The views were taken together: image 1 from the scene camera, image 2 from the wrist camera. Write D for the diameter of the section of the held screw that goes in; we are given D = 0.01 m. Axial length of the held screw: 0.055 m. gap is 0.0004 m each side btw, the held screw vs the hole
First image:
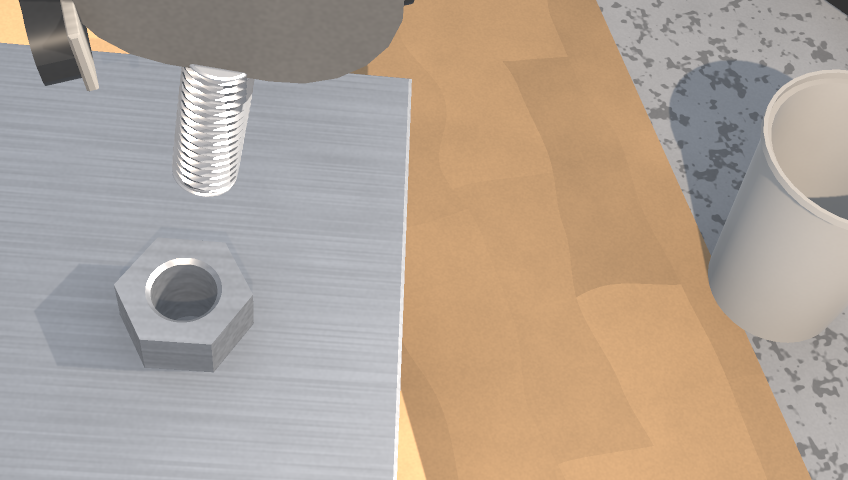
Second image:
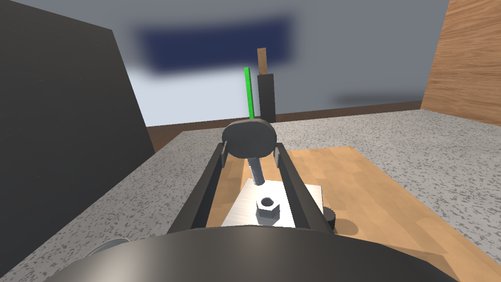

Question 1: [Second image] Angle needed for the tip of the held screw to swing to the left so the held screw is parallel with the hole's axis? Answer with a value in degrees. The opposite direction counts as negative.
7
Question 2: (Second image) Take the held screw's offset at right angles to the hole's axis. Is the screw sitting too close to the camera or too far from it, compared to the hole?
Too close
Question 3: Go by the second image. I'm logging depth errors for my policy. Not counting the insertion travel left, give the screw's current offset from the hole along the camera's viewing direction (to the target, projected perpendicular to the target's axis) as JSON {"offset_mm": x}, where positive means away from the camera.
{"offset_mm": -4.1}
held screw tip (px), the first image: x=204, y=172
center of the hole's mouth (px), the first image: x=183, y=289
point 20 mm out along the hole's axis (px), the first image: x=175, y=221
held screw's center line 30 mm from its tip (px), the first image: x=224, y=30
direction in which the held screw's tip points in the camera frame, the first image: [-0.23, 0.58, 0.78]
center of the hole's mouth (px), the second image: x=267, y=201
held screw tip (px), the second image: x=259, y=182
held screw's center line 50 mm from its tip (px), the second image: x=245, y=127
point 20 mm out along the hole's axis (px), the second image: x=265, y=184
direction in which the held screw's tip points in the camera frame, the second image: [0.23, 0.90, 0.37]
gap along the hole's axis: 25.4 mm
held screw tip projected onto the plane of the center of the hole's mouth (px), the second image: x=262, y=205
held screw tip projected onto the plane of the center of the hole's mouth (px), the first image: x=211, y=262
